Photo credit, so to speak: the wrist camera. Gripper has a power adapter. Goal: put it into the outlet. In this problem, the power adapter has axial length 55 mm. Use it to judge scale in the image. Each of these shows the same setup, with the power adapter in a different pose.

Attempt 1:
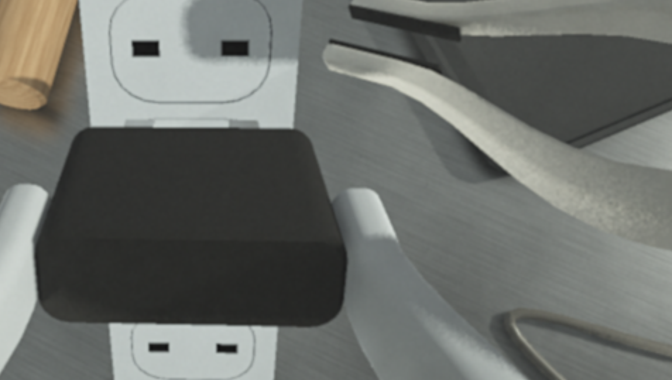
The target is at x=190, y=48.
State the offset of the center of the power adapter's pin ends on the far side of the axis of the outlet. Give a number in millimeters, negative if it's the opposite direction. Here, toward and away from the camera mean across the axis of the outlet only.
3.1

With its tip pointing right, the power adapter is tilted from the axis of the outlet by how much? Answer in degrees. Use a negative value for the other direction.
0
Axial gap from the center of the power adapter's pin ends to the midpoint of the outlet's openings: 30.3 mm

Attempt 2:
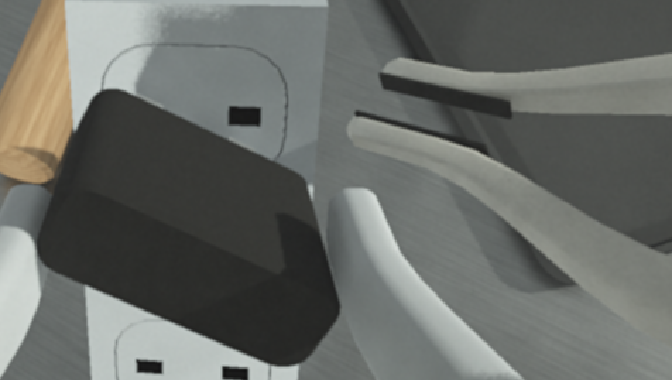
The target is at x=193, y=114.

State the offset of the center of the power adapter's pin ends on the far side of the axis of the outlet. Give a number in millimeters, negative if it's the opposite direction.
2.7

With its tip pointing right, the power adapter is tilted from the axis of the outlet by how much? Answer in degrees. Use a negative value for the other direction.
-4
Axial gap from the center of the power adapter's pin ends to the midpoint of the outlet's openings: 0.9 mm

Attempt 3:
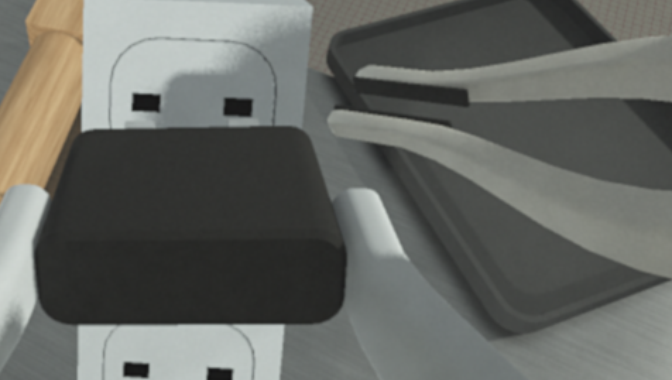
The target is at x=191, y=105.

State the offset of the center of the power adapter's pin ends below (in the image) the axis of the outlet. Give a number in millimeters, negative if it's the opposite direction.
0.1

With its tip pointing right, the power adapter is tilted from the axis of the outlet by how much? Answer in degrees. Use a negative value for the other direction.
0

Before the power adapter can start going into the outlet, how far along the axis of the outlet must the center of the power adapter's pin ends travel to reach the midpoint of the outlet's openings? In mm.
Can't tell exactly from nearly end-on: about 7 to 26 mm. A side view would settle it.

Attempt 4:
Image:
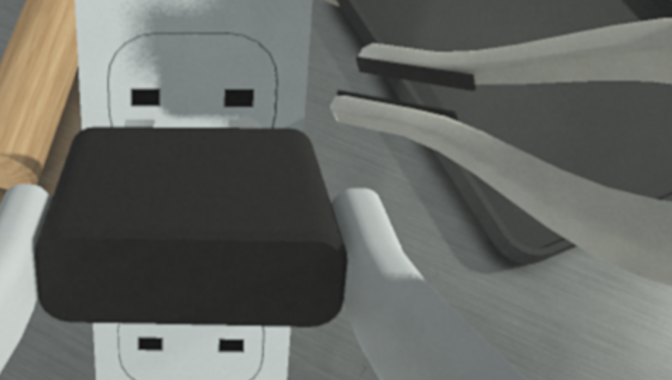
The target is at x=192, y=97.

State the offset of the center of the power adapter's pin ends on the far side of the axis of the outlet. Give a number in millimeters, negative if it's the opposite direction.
0.0

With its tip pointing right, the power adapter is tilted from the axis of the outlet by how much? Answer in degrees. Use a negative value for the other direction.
0
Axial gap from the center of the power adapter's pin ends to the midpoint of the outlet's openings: 16.8 mm

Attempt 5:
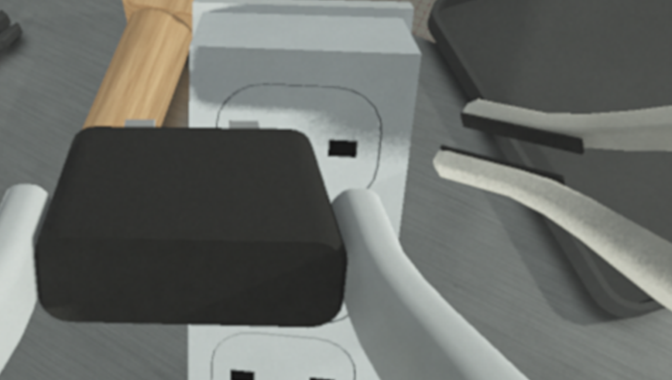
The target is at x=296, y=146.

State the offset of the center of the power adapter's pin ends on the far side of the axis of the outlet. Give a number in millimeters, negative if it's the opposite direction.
-12.1

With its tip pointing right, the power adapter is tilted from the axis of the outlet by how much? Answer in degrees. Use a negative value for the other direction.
-6
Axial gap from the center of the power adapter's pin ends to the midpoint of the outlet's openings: 22.8 mm

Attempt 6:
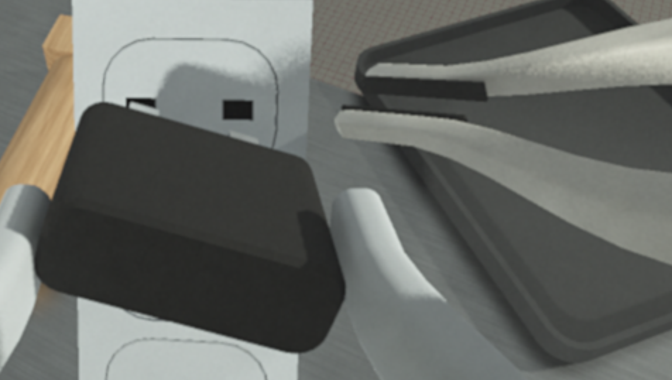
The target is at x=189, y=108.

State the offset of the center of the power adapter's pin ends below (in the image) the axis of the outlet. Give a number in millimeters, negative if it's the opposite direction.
2.2

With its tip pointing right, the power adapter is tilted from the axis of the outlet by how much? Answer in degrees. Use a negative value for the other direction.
-3

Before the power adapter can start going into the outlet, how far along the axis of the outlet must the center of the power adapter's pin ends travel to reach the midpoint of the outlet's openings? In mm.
Can't tell exactly from nearly end-on: about 0 to 16 mm. A side view would settle it.

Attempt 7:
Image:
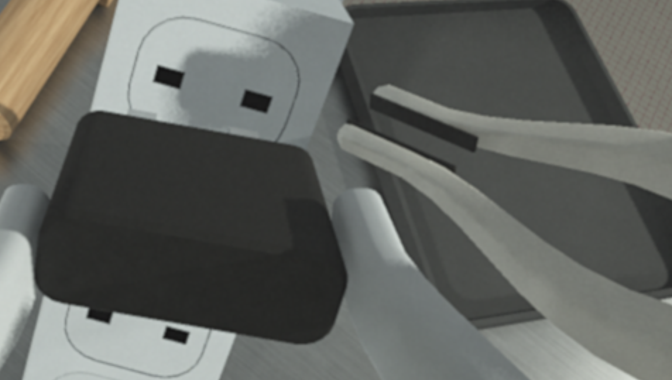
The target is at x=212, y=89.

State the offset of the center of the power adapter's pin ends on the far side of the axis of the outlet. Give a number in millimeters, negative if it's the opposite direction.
0.7

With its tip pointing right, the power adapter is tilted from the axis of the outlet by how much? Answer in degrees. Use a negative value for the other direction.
-2
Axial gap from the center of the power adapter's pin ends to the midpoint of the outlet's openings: 22.4 mm

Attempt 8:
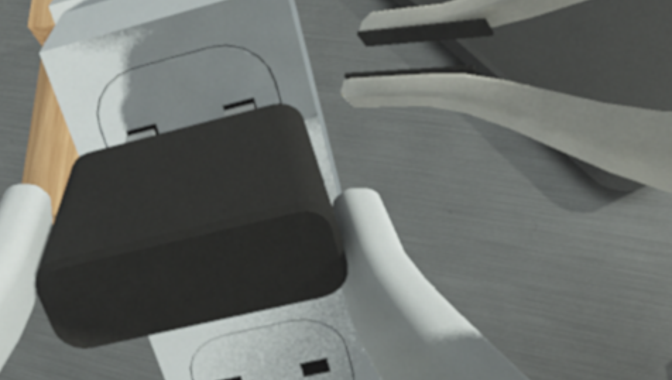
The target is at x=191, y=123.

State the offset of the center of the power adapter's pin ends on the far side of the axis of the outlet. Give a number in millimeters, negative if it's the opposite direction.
-0.3

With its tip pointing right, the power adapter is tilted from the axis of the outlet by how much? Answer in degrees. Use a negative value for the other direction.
0
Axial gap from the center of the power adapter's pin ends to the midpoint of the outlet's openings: 2.5 mm
